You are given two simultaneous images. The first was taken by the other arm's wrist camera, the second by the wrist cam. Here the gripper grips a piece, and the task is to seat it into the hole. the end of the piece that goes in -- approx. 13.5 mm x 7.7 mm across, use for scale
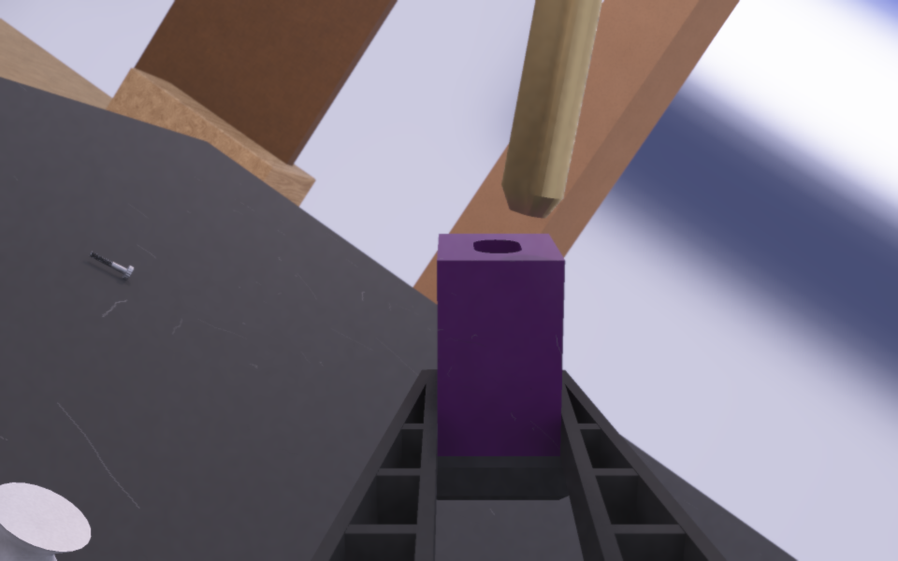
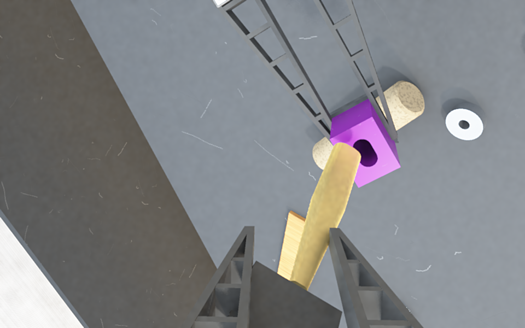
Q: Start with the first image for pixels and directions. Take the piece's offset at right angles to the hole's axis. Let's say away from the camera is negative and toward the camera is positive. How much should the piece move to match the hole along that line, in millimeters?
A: -7 mm
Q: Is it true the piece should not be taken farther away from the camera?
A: No
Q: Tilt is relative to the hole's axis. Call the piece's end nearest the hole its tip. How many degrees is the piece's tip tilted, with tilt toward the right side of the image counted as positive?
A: -10°
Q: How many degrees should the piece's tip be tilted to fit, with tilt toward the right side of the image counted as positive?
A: 10°
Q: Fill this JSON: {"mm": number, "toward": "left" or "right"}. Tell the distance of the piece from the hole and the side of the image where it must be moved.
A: {"mm": 5, "toward": "left"}
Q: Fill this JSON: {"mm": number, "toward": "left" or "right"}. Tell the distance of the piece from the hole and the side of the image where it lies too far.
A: {"mm": 5, "toward": "right"}
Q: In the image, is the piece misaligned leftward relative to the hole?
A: No
